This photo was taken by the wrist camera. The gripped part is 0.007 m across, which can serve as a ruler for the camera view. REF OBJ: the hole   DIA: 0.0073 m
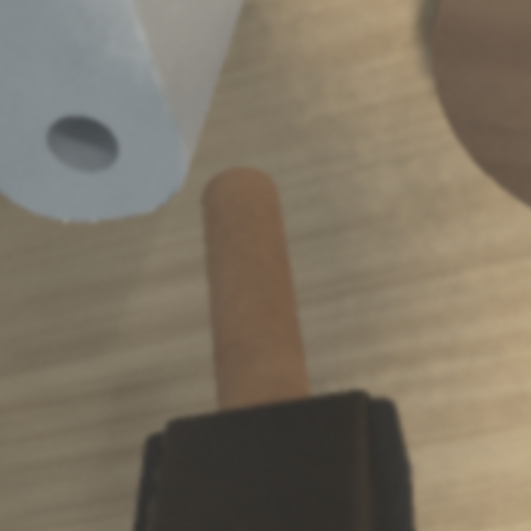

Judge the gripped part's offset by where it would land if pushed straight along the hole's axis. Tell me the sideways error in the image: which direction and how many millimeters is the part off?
Right, 15.4 mm

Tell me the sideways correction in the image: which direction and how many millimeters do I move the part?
Left, 15.4 mm

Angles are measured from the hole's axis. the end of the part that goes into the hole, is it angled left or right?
left

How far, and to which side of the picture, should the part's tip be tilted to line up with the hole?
11° to the right

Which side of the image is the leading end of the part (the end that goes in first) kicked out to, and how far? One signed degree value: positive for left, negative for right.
11°

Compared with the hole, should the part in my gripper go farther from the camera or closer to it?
It should go farther from the camera.

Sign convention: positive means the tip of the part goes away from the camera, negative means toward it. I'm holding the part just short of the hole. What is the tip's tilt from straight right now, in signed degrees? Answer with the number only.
13
